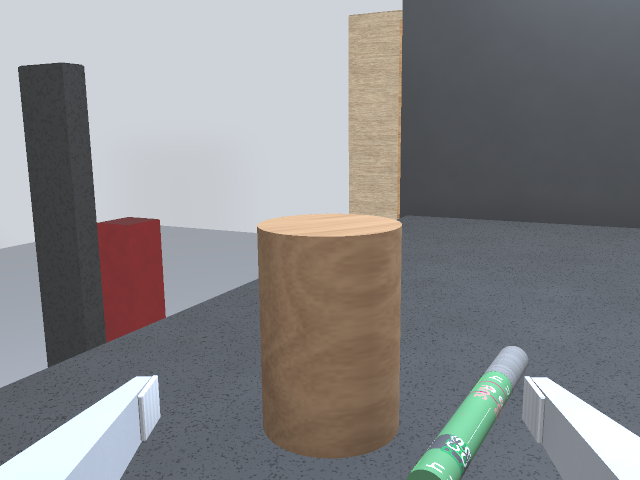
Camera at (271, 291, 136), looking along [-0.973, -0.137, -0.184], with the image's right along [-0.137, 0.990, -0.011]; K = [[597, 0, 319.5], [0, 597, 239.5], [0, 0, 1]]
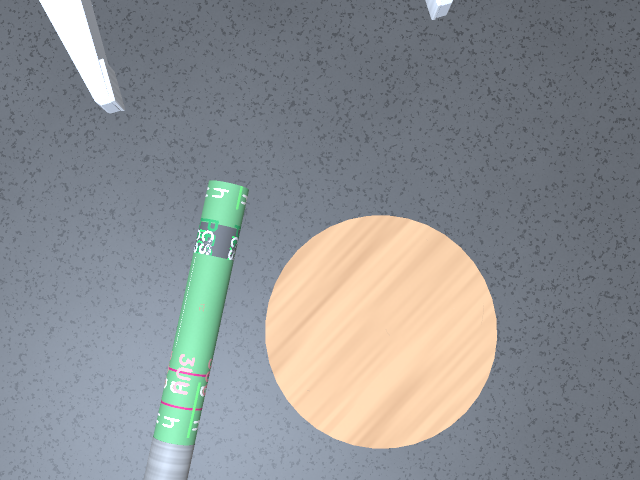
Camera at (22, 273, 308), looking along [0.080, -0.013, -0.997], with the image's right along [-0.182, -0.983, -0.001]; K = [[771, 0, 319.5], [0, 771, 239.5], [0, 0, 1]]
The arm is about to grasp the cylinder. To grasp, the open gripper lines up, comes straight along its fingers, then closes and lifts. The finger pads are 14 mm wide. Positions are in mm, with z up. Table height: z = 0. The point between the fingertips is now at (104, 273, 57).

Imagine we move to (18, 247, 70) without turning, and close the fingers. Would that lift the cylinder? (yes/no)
yes
